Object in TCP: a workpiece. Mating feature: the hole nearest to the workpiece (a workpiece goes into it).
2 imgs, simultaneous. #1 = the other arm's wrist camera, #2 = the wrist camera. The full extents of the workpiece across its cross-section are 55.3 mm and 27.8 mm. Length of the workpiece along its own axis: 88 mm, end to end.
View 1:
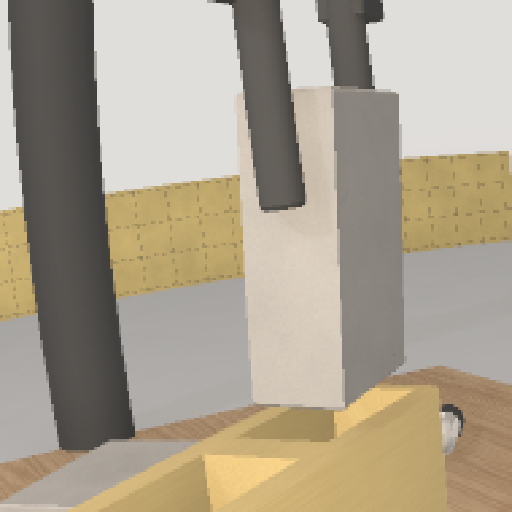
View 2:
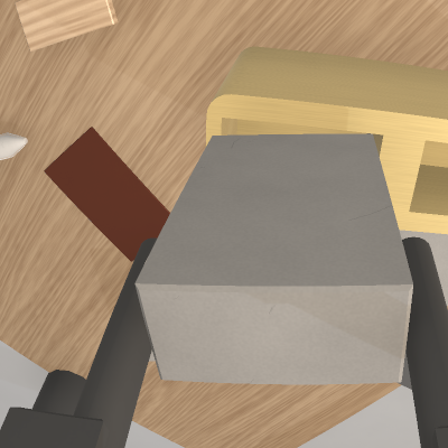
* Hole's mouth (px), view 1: (329, 412)
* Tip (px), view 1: (333, 384)
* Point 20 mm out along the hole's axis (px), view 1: (322, 347)
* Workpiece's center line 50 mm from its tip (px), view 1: (327, 219)
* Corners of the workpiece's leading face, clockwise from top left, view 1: (257, 405), (326, 362), (401, 365), (342, 410)
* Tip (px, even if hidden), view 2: (293, 170)
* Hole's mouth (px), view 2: (298, 164)
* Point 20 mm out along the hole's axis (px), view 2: (295, 191)
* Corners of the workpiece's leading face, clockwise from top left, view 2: (215, 137), (369, 135), (367, 202), (222, 203)
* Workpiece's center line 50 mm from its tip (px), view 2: (284, 245)
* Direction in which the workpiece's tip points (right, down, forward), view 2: [-0.02, -0.44, 0.90]
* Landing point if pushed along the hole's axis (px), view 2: (294, 159)
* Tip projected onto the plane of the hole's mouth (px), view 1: (336, 410)
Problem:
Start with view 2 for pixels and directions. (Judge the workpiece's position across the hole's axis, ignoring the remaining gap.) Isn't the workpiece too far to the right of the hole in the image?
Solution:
No
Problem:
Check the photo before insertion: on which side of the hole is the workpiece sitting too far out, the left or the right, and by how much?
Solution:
The left, 1.7 mm
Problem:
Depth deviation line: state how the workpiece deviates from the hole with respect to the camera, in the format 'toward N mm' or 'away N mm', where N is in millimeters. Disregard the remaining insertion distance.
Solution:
toward 1.6 mm
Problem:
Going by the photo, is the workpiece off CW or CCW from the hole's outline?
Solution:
It's off 7° CCW.
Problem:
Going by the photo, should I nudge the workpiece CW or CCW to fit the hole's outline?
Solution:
Nudge it 7° CW.
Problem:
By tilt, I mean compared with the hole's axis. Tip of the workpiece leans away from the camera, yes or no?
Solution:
Yes
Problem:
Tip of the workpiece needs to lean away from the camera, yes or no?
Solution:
No
